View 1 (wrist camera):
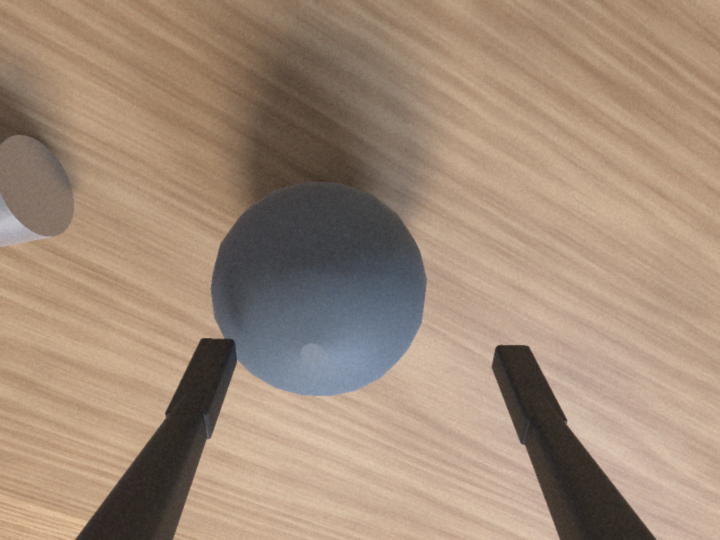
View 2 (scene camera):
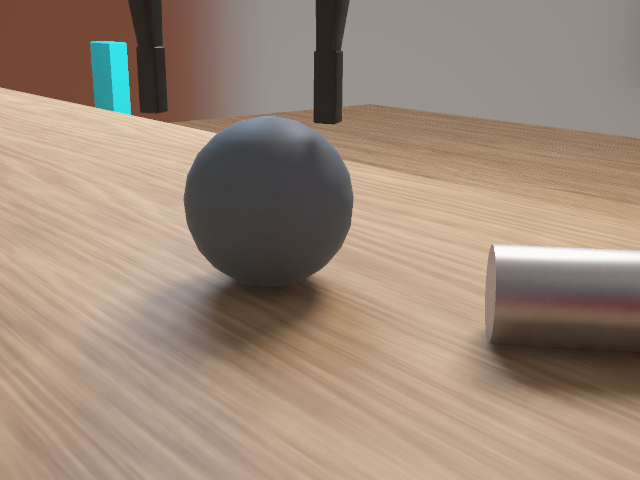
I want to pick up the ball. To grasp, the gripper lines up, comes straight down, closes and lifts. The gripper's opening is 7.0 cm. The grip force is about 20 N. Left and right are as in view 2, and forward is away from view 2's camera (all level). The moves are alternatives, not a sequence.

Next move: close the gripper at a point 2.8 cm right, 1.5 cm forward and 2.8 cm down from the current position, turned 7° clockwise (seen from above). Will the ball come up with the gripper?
No.

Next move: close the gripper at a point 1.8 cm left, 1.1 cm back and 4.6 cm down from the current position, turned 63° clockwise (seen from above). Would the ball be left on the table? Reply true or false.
true
